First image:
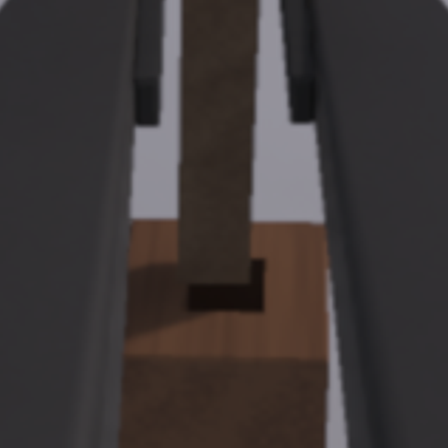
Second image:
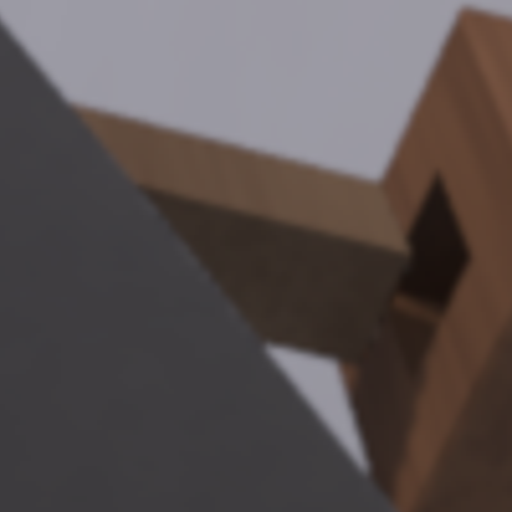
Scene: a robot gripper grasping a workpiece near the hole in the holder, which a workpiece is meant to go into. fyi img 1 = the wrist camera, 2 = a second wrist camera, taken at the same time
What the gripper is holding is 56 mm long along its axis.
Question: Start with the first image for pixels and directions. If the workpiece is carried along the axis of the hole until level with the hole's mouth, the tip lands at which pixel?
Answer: [212, 278]

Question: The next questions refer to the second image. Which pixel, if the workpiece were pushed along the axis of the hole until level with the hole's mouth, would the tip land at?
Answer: [412, 283]

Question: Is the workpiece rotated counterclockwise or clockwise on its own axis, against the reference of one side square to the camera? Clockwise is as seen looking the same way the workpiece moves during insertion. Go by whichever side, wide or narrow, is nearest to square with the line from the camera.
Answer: clockwise

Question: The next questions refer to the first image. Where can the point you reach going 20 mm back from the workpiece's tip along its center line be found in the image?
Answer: [216, 108]

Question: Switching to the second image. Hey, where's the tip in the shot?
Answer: [376, 275]

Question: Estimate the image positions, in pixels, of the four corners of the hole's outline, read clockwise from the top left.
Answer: [438, 166], [473, 257], [411, 383], [380, 289]

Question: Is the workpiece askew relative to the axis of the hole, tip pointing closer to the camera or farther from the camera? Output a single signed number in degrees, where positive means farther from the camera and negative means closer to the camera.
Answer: 1

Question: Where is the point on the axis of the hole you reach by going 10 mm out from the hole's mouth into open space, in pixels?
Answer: [257, 235]

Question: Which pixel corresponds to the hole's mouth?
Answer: [425, 273]

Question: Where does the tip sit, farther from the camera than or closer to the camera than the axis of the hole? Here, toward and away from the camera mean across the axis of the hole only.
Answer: farther

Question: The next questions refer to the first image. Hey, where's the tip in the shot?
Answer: [212, 262]

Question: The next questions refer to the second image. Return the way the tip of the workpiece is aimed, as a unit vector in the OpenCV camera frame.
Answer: [0.95, 0.25, 0.18]

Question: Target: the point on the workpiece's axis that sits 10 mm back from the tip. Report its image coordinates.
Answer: [211, 233]

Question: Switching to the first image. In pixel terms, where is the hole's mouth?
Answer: [224, 284]

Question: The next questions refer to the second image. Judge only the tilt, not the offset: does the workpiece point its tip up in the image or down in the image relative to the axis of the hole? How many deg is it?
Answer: 1° down

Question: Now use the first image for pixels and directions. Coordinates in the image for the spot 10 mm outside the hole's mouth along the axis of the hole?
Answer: [224, 209]

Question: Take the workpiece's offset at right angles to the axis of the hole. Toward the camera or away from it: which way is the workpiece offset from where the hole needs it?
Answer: Away
